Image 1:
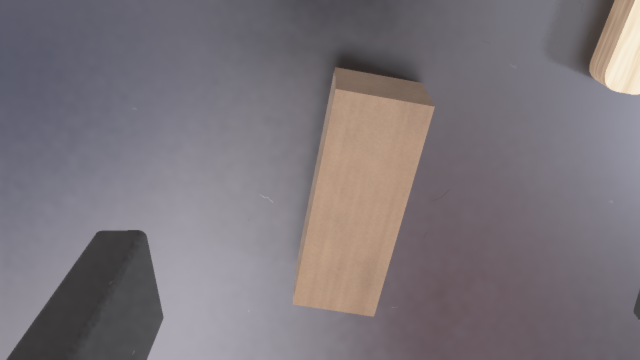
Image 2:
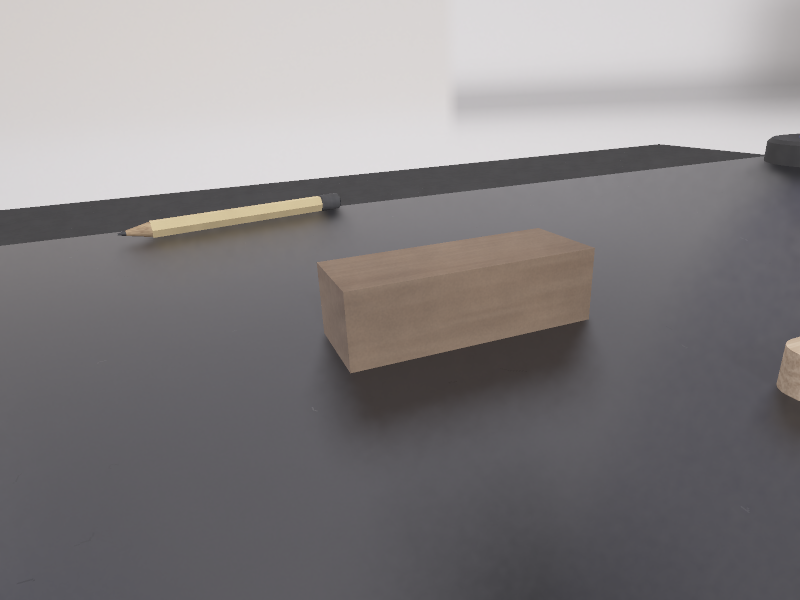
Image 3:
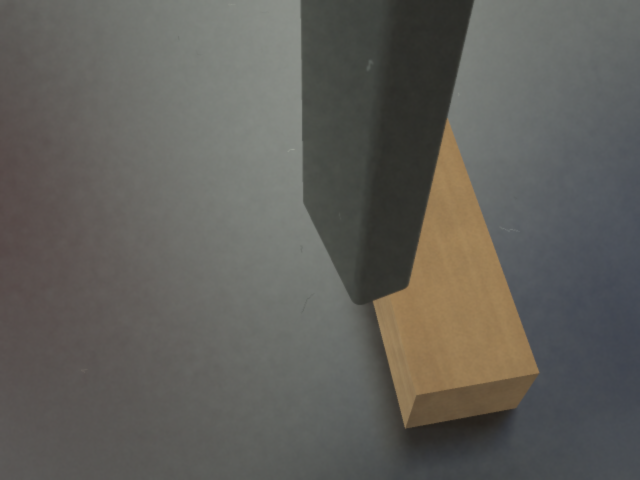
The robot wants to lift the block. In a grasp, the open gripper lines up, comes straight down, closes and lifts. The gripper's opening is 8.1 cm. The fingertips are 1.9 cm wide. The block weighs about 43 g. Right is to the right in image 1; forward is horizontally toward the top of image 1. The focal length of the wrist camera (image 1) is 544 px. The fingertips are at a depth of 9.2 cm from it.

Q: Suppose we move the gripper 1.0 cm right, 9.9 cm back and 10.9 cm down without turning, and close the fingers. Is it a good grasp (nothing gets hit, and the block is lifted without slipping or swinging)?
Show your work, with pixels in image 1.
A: Open fingertips: [282, 308] and [471, 305]
Their height above the table: 0.6 cm
Way in: clear.
Between the pads: nothing. They close 0.3 cm to the side of it.
Answer: No

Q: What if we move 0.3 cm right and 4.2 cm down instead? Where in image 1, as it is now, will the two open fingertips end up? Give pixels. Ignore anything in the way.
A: [221, 168] and [564, 160]

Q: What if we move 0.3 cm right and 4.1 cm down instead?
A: [219, 170] and [563, 162]

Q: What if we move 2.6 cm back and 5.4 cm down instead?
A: [224, 232] and [515, 226]
